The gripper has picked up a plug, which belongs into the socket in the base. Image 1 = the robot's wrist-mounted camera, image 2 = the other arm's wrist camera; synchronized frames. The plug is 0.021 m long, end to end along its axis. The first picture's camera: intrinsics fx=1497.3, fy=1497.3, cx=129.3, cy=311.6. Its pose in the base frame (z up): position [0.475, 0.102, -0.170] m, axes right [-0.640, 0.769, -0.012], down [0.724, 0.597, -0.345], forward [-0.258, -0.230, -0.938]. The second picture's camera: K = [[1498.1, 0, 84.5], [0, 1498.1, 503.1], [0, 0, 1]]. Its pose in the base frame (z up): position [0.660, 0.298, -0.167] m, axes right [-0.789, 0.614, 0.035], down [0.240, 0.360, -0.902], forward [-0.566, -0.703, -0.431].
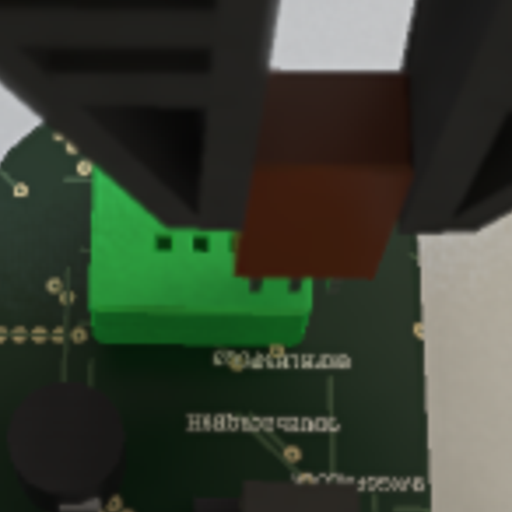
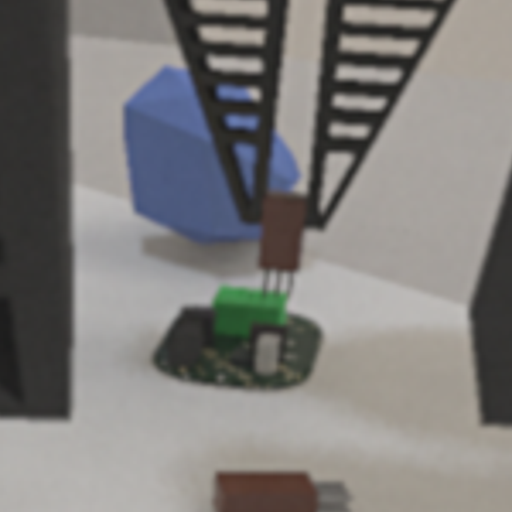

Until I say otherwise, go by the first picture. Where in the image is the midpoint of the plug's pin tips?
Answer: (293, 270)

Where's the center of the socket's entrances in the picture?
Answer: (201, 226)

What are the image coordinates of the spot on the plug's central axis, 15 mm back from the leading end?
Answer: (317, 170)

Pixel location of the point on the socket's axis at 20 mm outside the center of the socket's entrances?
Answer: (212, 83)

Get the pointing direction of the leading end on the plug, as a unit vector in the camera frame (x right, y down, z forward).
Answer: [0.01, 0.35, 0.94]

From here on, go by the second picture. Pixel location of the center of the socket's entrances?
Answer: (250, 296)

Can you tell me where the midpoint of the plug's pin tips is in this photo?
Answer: (277, 295)

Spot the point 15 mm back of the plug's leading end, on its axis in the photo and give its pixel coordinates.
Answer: (284, 224)

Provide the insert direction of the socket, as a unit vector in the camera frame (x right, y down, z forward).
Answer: [-0.03, 0.90, 0.43]

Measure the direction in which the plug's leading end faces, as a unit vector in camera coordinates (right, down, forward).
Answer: [-0.04, 0.90, 0.43]

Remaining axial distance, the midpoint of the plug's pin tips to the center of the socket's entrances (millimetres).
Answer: 2.0 mm

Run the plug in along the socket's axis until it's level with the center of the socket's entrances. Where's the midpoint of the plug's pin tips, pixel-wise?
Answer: (276, 304)

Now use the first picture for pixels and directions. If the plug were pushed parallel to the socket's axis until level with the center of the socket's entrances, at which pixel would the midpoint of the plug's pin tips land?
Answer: (290, 281)

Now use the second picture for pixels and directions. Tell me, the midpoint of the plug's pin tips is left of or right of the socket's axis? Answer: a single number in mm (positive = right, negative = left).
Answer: +5.6

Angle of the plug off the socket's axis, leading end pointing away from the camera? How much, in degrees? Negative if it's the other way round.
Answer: 0

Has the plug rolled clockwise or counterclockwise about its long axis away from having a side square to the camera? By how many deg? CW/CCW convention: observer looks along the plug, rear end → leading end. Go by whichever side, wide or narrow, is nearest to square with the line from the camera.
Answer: Unclear from this view: somewhere between 39 degrees clockwise and 18 degrees counterclockwise. A closer look or another angle would help.

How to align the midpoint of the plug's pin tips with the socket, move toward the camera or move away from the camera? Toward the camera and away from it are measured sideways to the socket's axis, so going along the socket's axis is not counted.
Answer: Away

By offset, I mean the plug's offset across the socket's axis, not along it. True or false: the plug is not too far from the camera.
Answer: True
